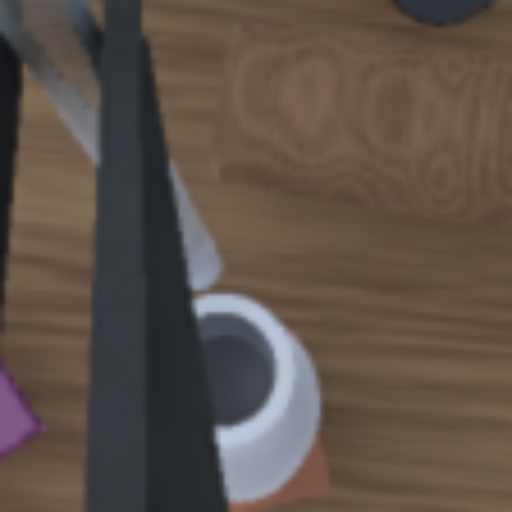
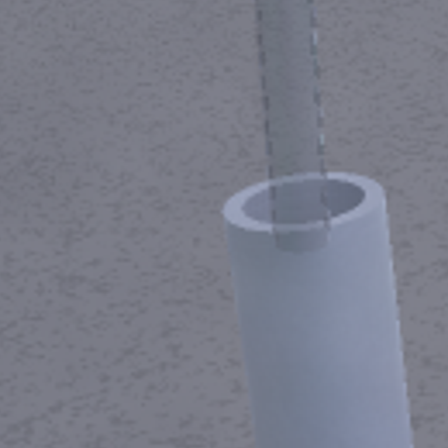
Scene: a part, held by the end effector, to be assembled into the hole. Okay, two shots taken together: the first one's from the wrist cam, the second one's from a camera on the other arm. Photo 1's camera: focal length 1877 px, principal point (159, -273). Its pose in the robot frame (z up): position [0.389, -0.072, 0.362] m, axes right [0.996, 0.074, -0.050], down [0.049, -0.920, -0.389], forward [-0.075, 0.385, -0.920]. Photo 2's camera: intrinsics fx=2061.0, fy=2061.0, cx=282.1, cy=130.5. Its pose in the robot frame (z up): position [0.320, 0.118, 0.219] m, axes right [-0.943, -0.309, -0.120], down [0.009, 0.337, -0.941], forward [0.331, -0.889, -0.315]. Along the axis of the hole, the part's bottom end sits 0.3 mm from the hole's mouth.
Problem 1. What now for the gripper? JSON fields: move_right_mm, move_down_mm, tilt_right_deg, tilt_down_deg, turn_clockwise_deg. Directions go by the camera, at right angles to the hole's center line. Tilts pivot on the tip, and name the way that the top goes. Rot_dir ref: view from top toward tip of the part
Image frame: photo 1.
{"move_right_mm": 2.4, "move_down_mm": 10.9, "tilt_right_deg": 3, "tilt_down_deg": 1, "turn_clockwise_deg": 0}
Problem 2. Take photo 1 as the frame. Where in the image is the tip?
(197, 265)
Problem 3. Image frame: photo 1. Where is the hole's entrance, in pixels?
(220, 369)
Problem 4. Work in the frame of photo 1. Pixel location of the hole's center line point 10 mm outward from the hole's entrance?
(218, 362)
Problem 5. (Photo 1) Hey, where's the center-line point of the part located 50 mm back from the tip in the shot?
(145, 180)
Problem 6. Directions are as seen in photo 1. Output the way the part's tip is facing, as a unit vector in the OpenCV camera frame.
[0.11, 0.41, 0.91]
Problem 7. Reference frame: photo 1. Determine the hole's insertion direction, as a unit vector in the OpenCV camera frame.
[0.05, 0.39, 0.92]
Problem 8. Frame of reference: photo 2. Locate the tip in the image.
(301, 240)
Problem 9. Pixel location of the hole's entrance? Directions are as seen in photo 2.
(303, 201)
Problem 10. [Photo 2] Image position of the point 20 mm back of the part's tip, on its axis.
(286, 32)
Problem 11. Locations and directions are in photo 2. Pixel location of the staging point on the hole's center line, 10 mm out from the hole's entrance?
(291, 103)
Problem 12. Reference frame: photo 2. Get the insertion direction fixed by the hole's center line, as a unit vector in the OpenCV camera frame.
[0.12, 0.94, 0.32]
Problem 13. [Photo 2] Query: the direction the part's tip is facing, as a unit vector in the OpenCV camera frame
[0.07, 0.93, 0.35]
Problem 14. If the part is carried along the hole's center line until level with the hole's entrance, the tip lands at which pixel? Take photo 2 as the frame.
(302, 244)
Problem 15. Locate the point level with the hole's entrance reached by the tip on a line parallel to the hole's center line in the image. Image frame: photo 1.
(197, 265)
